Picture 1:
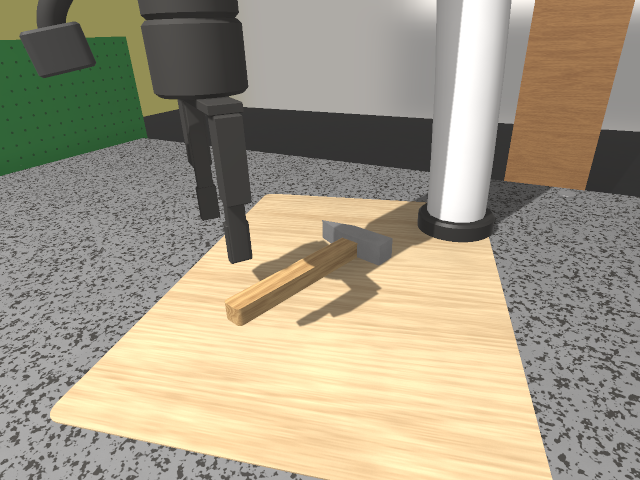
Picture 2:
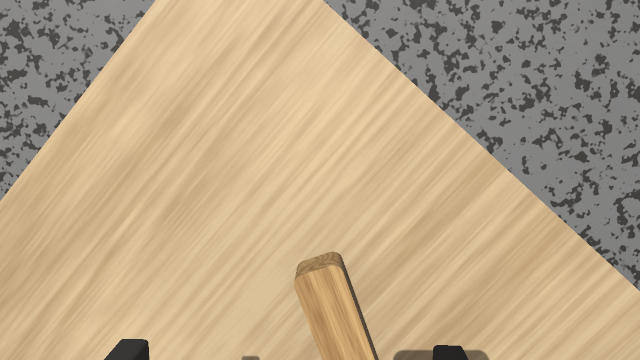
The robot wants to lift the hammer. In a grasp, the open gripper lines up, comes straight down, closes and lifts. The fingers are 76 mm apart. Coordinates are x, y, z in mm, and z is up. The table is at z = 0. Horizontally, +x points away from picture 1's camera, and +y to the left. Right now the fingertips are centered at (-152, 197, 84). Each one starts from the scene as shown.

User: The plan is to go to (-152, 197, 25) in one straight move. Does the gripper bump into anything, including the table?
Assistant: No.

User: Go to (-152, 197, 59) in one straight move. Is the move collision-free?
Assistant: Yes

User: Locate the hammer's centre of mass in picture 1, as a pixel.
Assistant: (352, 245)

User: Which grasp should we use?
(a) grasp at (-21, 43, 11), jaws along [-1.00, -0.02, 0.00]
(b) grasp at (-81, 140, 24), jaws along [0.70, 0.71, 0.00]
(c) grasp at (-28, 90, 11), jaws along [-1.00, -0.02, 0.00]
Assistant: (c)

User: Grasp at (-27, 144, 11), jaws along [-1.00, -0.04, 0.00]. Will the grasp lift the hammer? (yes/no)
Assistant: no

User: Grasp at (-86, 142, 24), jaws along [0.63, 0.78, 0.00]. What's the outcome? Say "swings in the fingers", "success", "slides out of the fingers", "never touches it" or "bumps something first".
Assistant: never touches it

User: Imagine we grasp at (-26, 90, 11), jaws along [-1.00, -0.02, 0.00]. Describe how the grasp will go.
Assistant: It's held firmly, and lifts cleanly.

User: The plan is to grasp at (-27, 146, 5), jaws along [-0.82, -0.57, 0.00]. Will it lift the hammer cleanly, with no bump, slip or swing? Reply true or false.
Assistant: false

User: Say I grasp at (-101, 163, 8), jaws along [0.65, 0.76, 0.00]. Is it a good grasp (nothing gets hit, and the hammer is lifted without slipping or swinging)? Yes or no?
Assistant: No

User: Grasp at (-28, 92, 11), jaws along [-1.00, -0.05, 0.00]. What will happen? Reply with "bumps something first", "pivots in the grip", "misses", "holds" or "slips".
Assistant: holds
